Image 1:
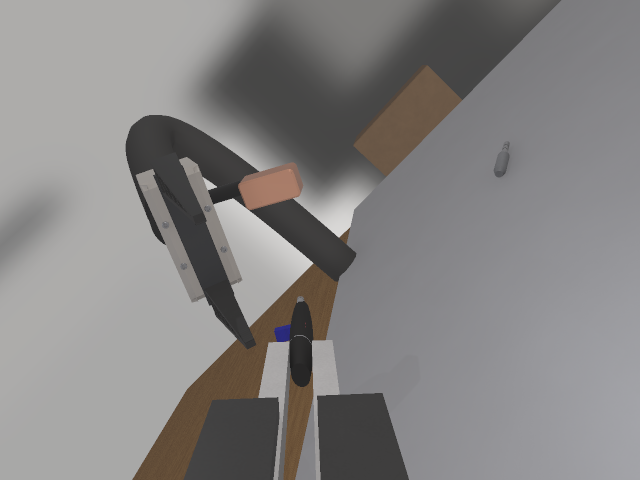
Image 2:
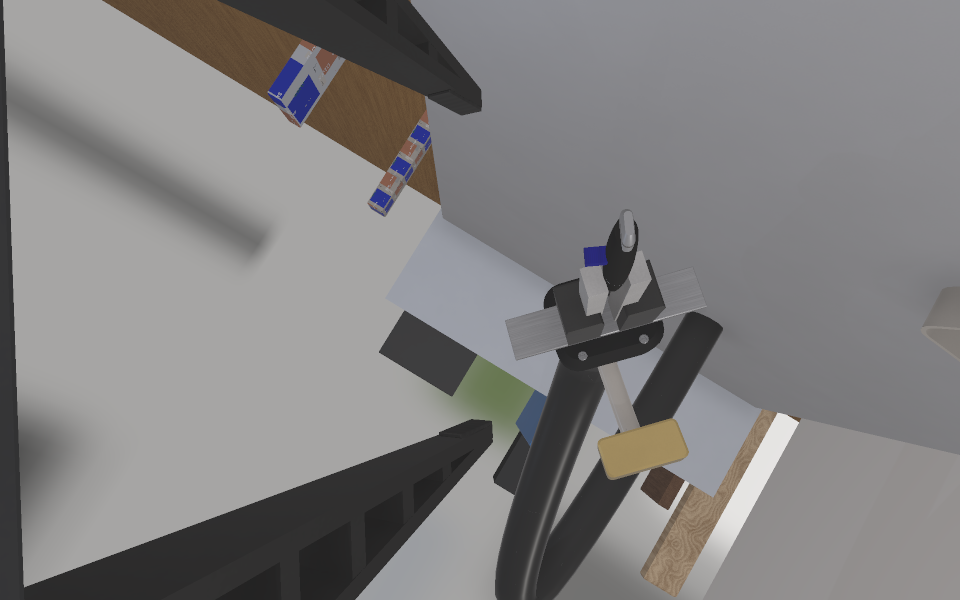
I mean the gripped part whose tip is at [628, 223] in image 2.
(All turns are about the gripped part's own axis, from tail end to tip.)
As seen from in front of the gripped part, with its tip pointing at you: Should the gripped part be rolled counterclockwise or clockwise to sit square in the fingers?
counterclockwise
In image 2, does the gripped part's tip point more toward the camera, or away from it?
toward
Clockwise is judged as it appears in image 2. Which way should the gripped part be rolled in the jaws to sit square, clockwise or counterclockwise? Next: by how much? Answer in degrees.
counterclockwise, 12°
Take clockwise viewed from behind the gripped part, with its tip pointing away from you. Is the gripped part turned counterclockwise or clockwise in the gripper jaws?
counterclockwise
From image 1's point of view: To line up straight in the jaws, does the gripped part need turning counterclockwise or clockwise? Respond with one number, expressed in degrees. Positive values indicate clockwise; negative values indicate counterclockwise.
12
